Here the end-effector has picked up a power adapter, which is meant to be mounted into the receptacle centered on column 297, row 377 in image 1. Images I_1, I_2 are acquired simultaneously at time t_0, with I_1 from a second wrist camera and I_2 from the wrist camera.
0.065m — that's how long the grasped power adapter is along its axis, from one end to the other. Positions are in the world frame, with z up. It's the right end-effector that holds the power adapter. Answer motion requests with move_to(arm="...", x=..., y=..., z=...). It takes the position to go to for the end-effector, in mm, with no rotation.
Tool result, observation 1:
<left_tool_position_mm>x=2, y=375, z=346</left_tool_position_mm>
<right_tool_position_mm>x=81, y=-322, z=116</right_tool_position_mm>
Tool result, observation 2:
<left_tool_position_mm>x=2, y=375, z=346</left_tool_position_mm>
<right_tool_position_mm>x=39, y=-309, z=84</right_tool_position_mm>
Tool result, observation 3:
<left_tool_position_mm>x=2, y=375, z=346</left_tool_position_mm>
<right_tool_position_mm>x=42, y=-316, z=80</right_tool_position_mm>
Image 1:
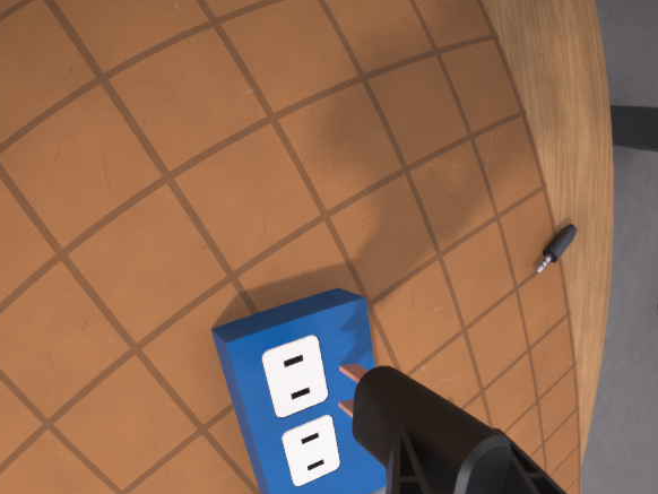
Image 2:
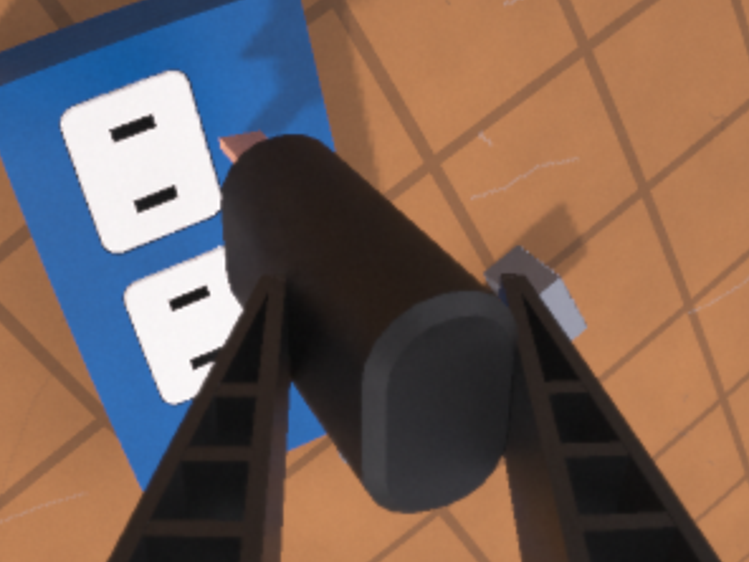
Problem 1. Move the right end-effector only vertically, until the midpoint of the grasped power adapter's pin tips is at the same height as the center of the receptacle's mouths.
move_to(arm="right", x=42, y=-316, z=66)
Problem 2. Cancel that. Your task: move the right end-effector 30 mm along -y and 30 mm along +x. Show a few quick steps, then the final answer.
Now at x=42, y=-316, z=80
Move by x=30, y=-30, z=0
x: 42 + 30 = 72
y: -316 - 30 = -346
z: 80 + 0 = 80
So: move_to(arm="right", x=72, y=-346, z=80)
